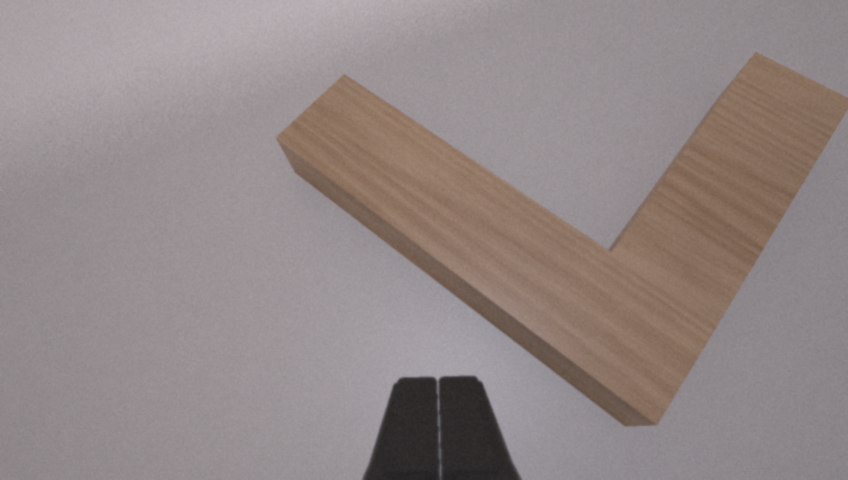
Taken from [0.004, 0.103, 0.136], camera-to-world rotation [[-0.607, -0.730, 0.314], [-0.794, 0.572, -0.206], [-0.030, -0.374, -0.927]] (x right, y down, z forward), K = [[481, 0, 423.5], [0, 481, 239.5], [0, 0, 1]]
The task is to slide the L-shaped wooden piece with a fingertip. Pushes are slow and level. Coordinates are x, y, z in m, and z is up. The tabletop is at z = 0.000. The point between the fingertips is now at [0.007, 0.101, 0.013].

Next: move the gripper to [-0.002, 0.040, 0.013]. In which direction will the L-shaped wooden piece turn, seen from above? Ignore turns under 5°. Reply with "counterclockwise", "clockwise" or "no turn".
counterclockwise

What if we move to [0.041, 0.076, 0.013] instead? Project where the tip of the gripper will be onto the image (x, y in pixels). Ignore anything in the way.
[435, 254]
